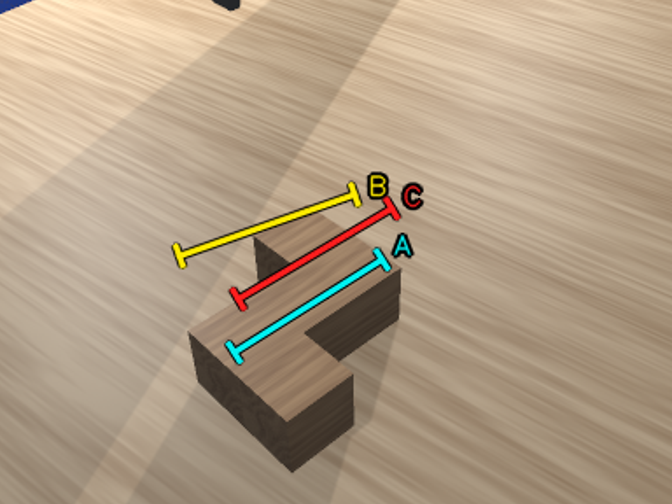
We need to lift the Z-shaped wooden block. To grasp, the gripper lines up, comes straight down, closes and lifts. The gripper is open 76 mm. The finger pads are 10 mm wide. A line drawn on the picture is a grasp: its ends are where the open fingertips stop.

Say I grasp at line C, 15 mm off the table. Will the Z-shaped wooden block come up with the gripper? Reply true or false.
true
